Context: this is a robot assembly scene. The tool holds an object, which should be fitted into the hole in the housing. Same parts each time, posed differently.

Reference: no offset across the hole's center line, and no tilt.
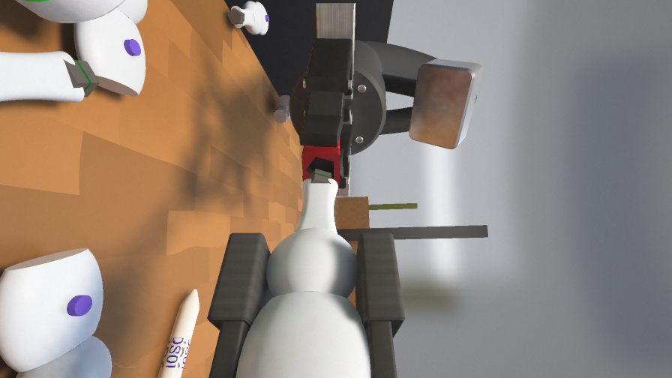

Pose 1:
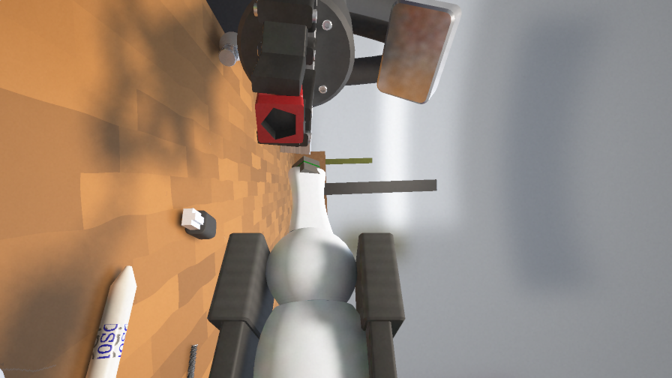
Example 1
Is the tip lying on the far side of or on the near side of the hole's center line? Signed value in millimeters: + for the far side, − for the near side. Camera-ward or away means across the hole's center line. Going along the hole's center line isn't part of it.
18.4
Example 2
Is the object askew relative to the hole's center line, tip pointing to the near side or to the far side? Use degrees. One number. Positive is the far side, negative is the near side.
0

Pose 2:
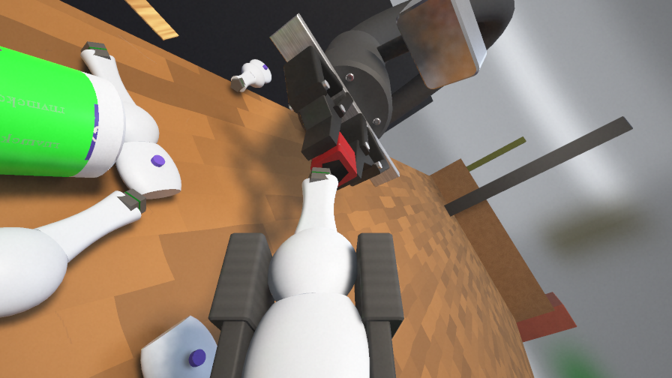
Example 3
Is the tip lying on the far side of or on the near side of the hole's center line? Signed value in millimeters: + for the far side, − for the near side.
-4.8
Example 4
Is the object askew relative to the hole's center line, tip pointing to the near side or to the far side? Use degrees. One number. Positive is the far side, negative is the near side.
-2

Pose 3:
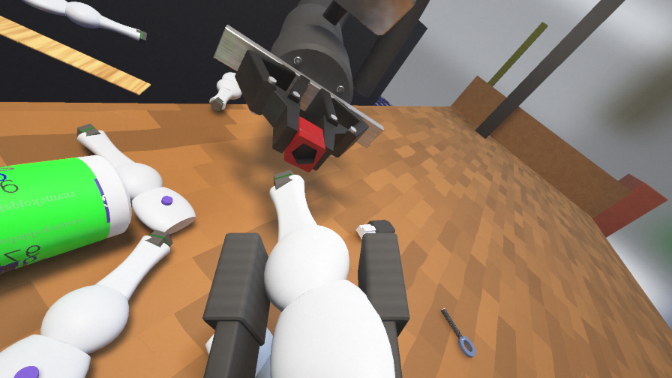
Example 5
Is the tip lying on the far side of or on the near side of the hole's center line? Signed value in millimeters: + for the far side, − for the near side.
-5.4
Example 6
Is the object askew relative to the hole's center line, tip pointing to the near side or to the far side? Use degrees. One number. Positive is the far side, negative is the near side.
4

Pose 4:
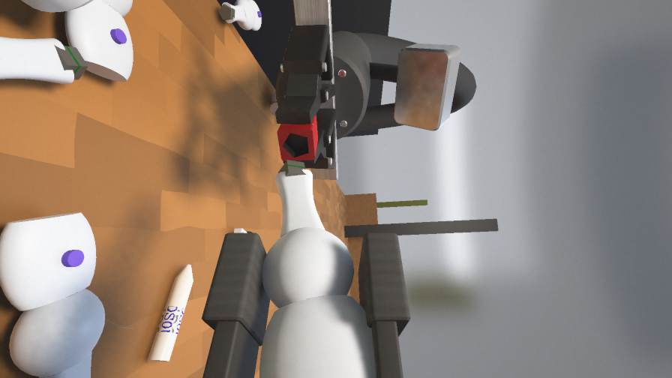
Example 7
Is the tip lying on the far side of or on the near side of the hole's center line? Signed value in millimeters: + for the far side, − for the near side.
-1.2
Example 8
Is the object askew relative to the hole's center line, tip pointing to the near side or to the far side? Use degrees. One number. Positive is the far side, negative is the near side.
-3

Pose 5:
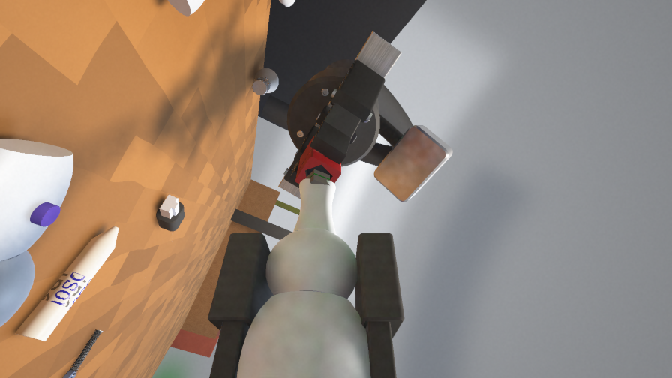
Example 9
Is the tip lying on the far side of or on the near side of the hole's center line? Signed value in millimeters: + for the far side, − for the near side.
-6.0
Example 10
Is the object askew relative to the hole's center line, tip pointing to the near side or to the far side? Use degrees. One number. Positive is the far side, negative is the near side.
1

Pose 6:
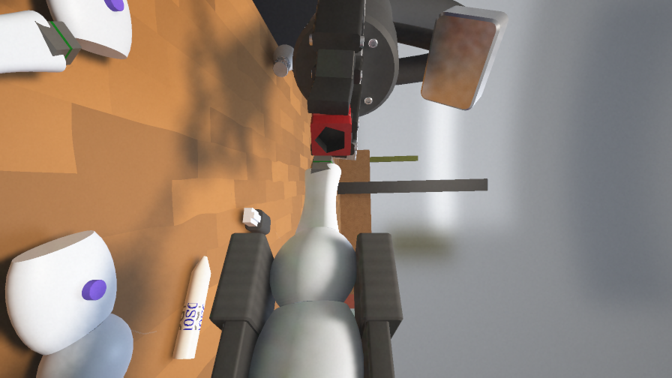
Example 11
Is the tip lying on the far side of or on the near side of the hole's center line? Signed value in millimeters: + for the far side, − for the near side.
5.1
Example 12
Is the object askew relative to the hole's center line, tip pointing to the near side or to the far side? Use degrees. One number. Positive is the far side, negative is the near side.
-1

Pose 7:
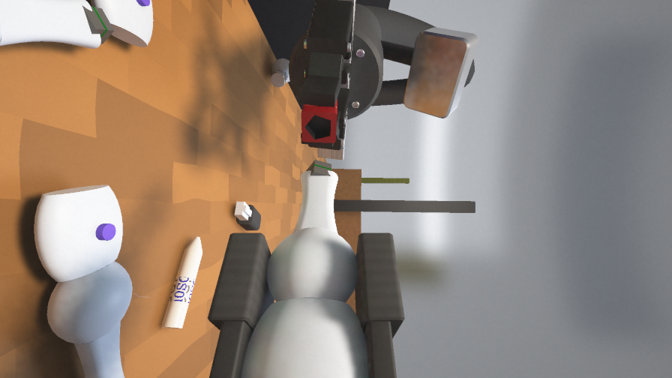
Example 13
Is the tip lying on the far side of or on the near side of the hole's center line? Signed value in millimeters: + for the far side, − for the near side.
4.2
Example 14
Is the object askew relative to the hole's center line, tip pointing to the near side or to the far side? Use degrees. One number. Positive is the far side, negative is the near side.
-1
